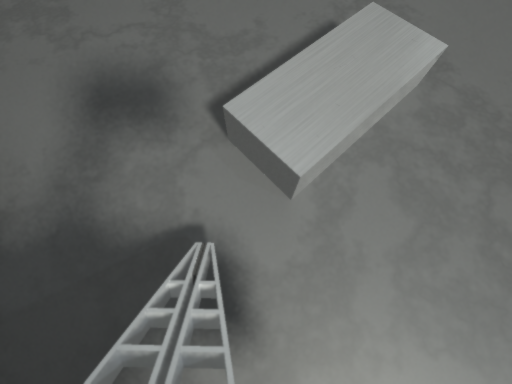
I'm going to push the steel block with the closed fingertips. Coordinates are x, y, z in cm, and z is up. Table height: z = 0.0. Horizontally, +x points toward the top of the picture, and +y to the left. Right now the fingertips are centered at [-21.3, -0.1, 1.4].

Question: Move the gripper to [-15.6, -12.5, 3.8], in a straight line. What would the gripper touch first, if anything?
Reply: Nothing

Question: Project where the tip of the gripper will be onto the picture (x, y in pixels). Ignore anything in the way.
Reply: [449, 127]

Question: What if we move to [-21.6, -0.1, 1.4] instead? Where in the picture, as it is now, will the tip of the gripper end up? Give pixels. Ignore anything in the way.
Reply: [204, 252]

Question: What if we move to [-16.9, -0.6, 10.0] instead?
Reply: [177, 11]

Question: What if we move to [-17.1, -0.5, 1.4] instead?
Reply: [217, 174]

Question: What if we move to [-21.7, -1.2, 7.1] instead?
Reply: [206, 230]

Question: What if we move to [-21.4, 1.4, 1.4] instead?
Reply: [175, 248]

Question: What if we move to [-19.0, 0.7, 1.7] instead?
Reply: [192, 202]
